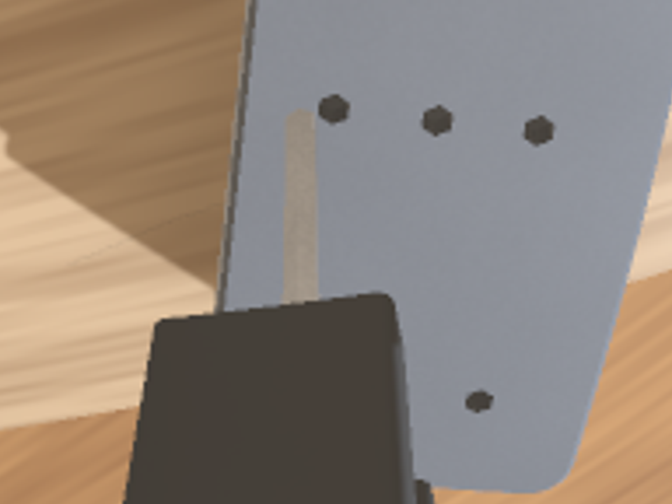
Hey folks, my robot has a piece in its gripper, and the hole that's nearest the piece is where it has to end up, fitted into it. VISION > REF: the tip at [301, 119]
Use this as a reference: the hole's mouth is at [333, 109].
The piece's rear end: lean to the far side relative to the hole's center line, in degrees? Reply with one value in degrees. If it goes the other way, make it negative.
13
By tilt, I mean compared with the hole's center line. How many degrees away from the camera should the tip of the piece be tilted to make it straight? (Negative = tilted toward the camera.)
13°
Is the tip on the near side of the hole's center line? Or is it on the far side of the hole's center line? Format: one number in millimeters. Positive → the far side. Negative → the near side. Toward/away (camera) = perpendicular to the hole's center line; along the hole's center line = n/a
-2
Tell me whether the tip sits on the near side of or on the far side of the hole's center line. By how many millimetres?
Near side, 2 mm
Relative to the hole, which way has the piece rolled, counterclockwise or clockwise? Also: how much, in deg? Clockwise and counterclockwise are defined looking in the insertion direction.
Hard to tell from this view: somewhere between 7 deg clockwise and 23 deg counterclockwise. A closer look or another angle would help.
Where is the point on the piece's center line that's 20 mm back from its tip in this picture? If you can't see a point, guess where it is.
[301, 258]
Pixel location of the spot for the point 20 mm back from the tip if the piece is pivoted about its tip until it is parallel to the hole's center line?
[289, 216]
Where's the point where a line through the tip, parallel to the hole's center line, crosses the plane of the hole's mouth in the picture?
[304, 93]
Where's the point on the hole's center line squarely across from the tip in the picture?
[332, 136]
